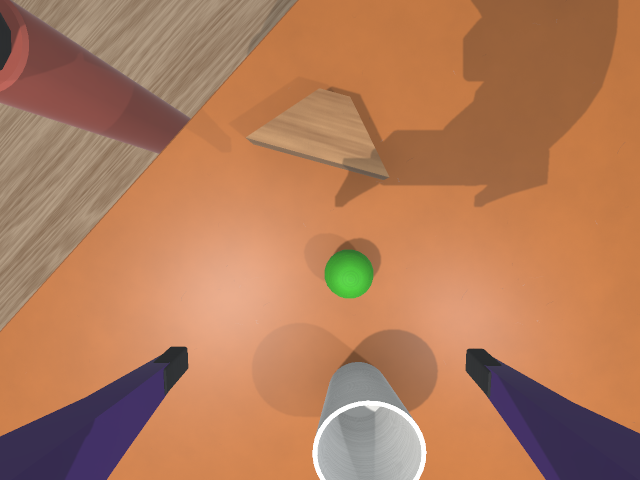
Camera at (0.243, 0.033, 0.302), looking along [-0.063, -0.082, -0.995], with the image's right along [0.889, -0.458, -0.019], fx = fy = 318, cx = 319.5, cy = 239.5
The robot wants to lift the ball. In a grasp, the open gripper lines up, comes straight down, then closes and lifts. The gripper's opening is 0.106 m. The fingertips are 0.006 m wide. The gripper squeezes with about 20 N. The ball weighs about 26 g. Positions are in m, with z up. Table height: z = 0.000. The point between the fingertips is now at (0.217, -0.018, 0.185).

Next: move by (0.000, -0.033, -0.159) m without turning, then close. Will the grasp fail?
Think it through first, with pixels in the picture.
Open fingertips: (283, 305) and (402, 306)
Their height above the table: 0.026 m
Way in: clear.
Between the pads: nothing. They close 0.004 m to the side of it.
Answer: Yes.

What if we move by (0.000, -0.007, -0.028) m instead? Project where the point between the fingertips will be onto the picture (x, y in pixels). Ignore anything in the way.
(333, 344)

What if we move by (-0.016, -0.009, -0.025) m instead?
(305, 364)

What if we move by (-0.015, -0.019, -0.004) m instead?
(314, 411)

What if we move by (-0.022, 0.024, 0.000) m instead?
(246, 328)

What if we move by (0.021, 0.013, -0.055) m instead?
(348, 275)

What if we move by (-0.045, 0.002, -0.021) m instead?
(237, 376)

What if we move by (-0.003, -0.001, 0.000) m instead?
(320, 364)

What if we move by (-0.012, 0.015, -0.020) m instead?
(286, 320)
